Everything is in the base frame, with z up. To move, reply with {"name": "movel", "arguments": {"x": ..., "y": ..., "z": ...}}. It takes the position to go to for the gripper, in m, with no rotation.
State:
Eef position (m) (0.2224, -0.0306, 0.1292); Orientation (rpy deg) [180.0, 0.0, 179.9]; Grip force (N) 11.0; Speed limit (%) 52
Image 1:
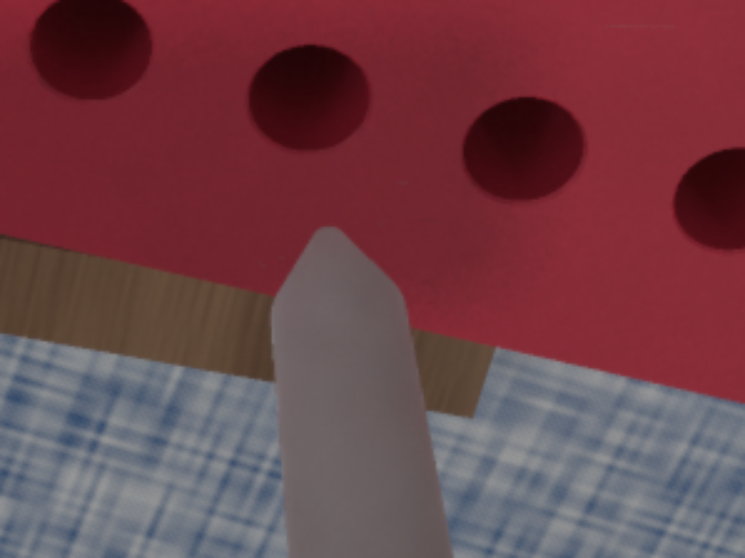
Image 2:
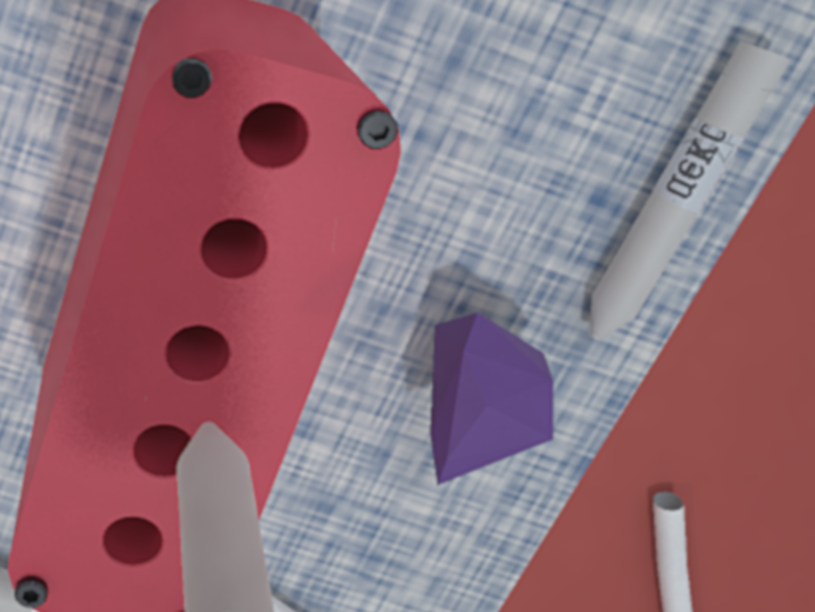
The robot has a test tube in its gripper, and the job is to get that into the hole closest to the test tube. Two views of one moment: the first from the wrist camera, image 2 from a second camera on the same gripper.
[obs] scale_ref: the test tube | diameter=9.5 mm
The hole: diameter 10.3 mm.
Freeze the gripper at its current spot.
{"name": "movel", "arguments": {"x": 0.2224, "y": -0.0306, "z": 0.1292}}
